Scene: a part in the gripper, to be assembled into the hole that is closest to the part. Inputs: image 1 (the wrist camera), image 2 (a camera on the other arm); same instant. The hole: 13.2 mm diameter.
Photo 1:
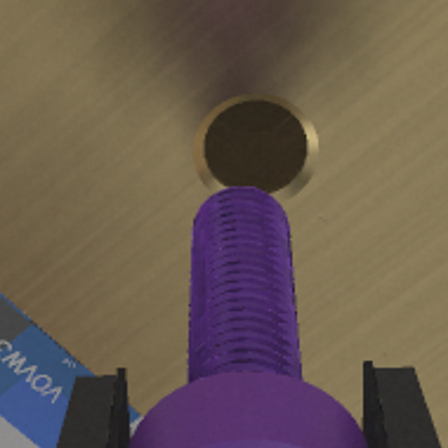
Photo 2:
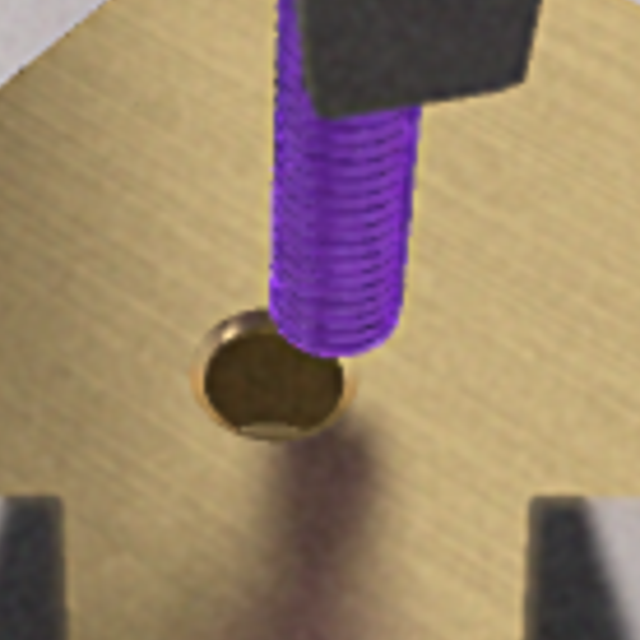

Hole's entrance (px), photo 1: (255, 152)
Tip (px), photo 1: (240, 227)
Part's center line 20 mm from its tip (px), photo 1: (243, 314)
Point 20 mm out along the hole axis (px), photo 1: (259, 227)
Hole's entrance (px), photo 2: (274, 373)
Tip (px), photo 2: (335, 309)
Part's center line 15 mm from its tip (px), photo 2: (342, 194)
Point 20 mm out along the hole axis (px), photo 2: (278, 229)
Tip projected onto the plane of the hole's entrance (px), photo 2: (331, 383)
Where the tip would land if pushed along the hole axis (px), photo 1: (239, 187)
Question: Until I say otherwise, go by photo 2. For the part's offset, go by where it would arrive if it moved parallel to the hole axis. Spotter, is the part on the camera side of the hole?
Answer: Yes
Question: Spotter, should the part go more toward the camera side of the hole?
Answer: No
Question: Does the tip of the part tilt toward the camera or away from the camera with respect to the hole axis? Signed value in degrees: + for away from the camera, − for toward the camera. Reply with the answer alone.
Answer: 0
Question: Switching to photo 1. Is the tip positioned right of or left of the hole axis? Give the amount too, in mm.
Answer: 2.2 mm left
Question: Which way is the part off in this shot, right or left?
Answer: It's off to the left.
